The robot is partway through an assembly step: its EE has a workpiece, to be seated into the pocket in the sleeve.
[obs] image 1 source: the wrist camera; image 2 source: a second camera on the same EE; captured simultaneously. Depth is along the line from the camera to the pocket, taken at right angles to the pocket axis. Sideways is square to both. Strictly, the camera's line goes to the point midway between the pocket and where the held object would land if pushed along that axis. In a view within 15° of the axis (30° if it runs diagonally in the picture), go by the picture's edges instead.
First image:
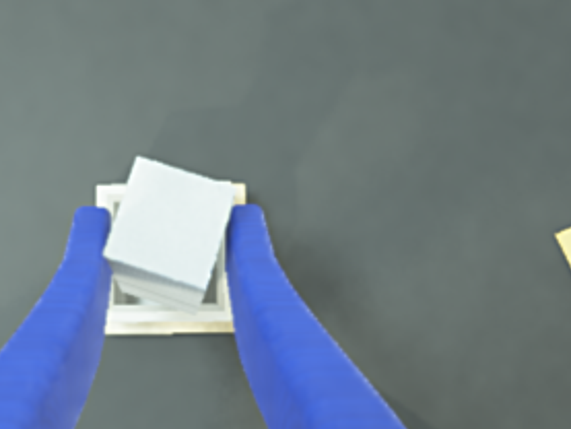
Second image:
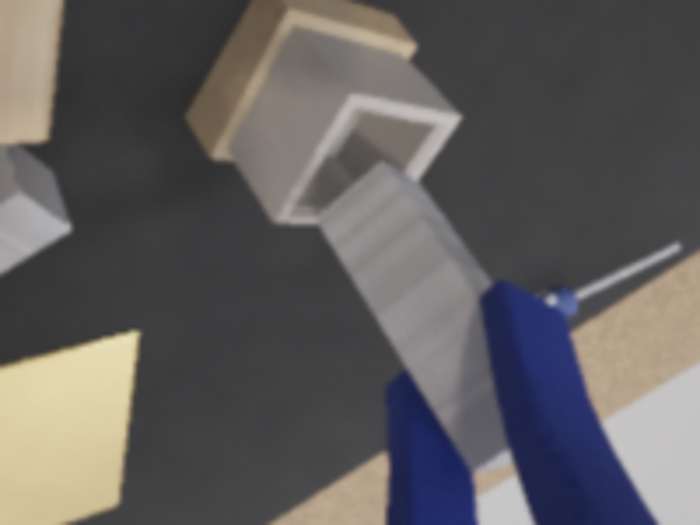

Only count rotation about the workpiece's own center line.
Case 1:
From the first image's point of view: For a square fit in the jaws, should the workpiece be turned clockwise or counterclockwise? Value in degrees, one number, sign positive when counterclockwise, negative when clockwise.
19
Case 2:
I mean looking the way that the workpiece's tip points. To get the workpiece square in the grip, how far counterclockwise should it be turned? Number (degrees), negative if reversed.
19
